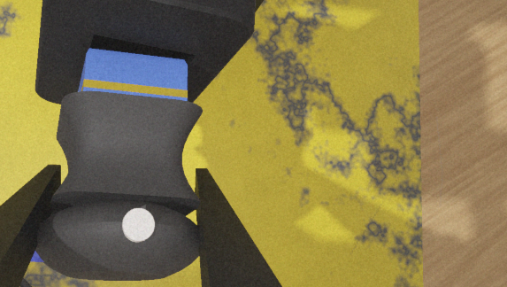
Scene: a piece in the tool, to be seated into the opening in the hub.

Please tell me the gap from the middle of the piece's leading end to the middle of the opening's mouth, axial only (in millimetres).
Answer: 3 mm
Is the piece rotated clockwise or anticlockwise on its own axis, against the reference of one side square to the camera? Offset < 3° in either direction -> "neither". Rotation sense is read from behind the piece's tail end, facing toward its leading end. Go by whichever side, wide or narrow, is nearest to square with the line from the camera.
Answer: clockwise
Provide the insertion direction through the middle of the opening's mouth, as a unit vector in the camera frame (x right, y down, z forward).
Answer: [0.09, -0.93, 0.37]
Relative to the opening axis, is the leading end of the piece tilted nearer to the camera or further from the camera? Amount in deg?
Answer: further, 0.7°
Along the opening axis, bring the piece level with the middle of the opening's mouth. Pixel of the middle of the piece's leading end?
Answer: (128, 66)
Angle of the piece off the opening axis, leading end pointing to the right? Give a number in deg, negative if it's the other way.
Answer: -4.4
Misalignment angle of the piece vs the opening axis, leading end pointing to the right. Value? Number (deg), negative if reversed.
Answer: -4.4
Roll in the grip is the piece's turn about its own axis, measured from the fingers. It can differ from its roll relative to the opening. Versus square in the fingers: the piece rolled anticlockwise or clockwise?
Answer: clockwise
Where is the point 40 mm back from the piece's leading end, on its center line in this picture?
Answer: (116, 262)
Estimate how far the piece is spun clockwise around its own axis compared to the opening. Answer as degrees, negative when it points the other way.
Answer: -1.2
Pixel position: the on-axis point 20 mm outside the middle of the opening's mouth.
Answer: (120, 154)
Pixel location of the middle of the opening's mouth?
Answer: (131, 72)
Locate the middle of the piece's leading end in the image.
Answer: (126, 80)
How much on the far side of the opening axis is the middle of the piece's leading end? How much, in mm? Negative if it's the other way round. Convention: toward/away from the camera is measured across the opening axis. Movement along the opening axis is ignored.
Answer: -3
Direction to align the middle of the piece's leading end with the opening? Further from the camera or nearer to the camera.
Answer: further
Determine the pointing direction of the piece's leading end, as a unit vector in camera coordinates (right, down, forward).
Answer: [0.01, -0.93, 0.37]
